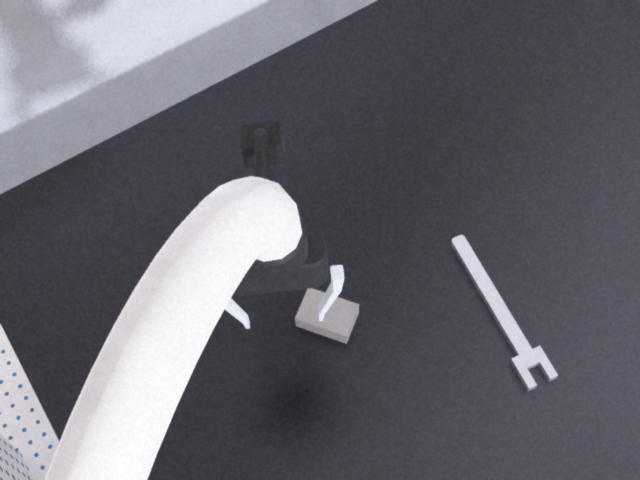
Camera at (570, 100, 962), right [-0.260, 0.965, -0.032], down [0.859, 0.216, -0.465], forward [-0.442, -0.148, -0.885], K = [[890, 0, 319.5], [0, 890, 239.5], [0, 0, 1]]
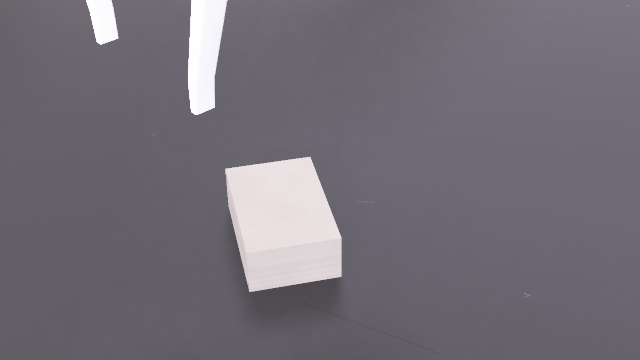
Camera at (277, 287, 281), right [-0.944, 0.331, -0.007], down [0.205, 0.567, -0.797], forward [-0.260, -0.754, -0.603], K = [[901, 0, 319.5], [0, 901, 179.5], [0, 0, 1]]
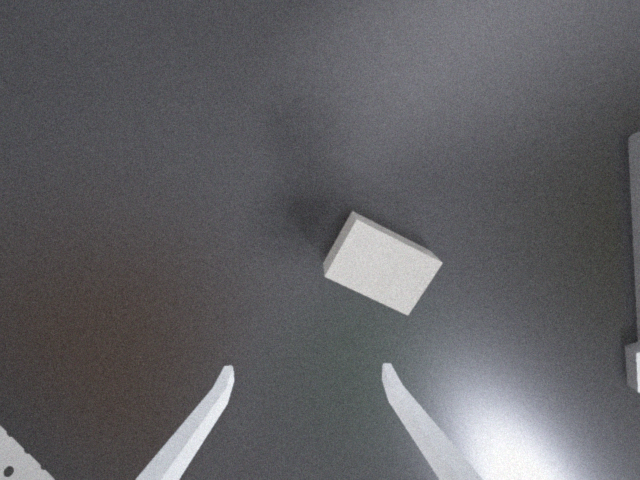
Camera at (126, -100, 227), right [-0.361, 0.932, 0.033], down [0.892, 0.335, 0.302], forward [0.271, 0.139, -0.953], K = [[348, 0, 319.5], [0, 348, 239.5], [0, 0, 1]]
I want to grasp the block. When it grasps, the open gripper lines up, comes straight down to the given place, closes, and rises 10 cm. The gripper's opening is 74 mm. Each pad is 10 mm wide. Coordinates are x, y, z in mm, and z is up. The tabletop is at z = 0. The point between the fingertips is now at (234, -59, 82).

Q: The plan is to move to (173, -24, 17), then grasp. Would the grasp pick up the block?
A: No

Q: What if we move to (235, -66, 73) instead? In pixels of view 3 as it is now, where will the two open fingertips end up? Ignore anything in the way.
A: (223, 361) and (366, 359)

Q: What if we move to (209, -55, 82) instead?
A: (257, 335) and (410, 333)

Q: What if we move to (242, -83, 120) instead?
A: (148, 438) and (339, 434)
